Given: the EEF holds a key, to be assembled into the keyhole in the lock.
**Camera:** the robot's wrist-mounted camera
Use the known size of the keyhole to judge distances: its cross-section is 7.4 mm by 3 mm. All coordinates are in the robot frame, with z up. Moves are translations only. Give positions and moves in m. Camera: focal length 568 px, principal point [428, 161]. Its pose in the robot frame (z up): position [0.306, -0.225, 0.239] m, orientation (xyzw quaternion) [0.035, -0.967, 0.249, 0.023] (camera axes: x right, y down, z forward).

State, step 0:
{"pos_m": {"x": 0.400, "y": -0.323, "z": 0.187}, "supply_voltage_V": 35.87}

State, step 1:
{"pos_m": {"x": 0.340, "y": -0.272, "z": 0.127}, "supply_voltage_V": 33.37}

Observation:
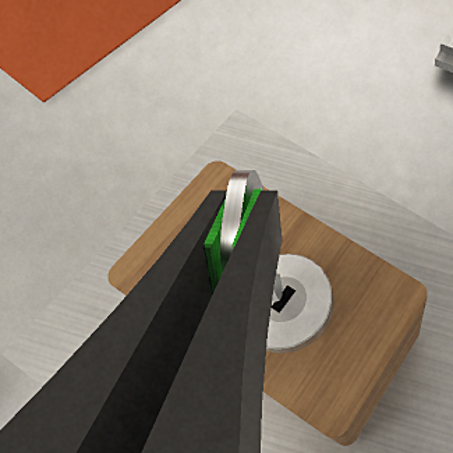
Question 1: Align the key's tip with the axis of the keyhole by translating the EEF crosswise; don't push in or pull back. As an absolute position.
{"x": 0.339, "y": -0.271, "z": 0.127}
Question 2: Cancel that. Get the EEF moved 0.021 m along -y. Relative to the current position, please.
{"x": 0.000, "y": -0.021, "z": 0.000}
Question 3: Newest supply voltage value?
33.37 V
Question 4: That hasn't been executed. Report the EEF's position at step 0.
{"x": 0.400, "y": -0.323, "z": 0.187}
